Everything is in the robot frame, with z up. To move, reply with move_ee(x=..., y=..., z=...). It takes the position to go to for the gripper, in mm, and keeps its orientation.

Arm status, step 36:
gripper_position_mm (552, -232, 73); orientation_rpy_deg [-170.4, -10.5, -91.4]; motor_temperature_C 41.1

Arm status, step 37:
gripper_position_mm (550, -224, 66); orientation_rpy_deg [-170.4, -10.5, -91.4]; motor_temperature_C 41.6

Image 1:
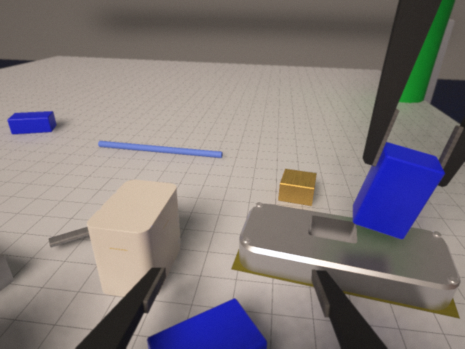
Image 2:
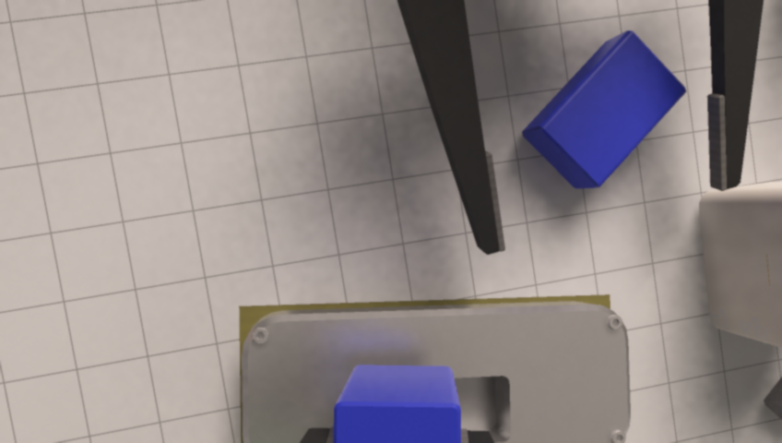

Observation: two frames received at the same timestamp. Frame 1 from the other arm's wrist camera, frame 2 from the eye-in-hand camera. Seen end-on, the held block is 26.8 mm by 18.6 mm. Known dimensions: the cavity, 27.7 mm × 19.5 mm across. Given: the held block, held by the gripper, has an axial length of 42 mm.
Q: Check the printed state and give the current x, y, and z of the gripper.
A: (550, -224, 66)
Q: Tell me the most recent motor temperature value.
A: 41.6 C
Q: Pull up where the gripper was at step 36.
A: (552, -232, 73)
